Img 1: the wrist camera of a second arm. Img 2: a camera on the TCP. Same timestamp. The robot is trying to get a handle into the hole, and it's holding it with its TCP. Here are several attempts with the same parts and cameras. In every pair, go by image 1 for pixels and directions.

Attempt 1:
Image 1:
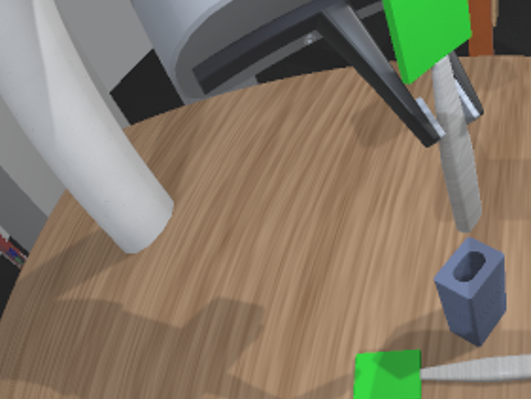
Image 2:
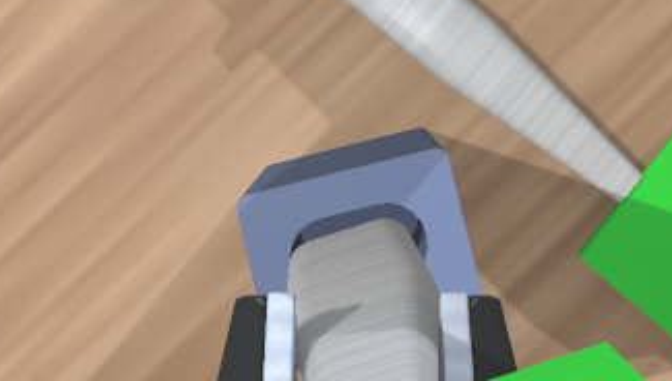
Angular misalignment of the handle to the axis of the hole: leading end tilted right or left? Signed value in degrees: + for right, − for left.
2
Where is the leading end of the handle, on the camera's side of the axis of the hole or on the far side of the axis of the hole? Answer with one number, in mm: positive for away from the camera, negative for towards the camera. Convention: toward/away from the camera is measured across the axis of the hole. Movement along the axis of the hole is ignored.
-3
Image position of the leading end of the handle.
[470, 225]

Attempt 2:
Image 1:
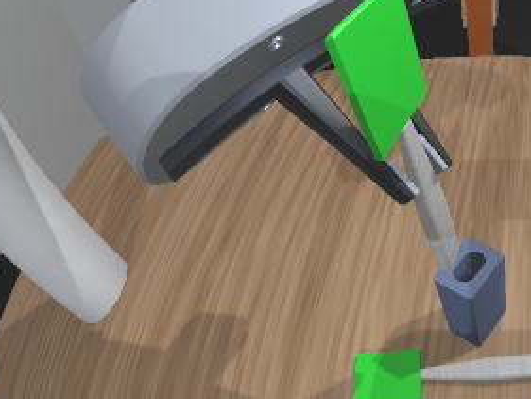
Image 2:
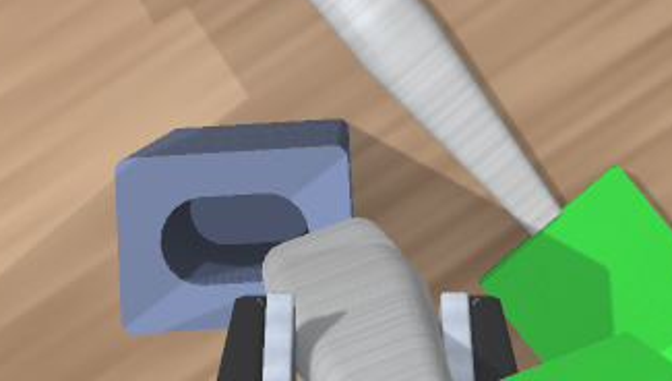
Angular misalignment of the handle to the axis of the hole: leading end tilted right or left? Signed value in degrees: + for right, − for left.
4
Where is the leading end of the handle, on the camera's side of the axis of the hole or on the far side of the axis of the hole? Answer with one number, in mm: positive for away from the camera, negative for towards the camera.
-9
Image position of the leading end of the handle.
[450, 259]
